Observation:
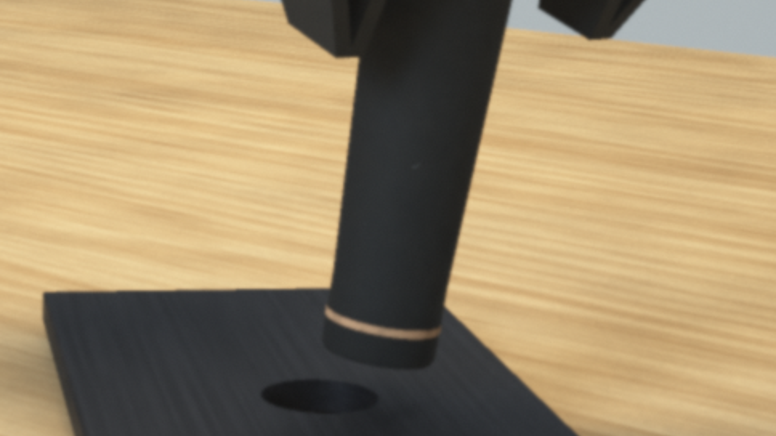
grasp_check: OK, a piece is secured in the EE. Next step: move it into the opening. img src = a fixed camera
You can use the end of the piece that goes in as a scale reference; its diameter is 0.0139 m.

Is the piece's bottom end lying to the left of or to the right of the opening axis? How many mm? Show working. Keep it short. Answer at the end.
Tip at (377, 353), opening at (319, 396)
Gap along the axis ≈ 5.2 mm
Pushed straight in, it lands at (375, 394)
Its miss has a component of 56.1 px right
Scale that way ≈ 8.28 px/mm
Offset = 56.1 / 8.28 = 6.8 mm
=> Right, 6.8 mm
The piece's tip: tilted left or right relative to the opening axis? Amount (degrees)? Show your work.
Tip at (377, 353)
30 mm back along its center line: (418, 110)
If it were straight, that would be at (386, 108)
The difference has a component of 33.1 px right
At about 8.48 px/mm, that's 33.1 / 8.48 = 3.9 mm
Its upper end leans asin(3.9 / 30) = 7° that way, so its tip points left
=> Left, 7°
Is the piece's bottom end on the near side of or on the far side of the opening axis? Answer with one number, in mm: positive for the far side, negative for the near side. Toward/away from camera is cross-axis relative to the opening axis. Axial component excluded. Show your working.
Tip at (377, 353), opening at (319, 396)
Gap along the axis ≈ 5.2 mm
Pushed straight in, it lands at (375, 394)
Its miss has a component of 3.8 px to the far side
Scale that way ≈ 2.37 px/mm
Offset = 3.8 / 2.37 = 1.6 mm
=> 1.6
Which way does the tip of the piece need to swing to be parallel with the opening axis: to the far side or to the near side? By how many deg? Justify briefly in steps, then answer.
If it were straight, the piece would be seen about 75° from end-on
It's seen about 76° from end-on
Its upper end leans 76 - 75 = 1° to the far side, so its tip points to the near side
=> Far side, 1°
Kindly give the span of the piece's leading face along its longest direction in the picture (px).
109 px
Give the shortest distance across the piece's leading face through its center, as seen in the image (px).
27 px
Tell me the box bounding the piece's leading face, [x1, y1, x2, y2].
[323, 336, 431, 369]
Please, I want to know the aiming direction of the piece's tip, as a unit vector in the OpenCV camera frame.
[-0.15, 0.98, 0.16]
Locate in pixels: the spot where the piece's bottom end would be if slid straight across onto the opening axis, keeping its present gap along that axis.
(320, 354)
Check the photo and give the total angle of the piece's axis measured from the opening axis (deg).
8°
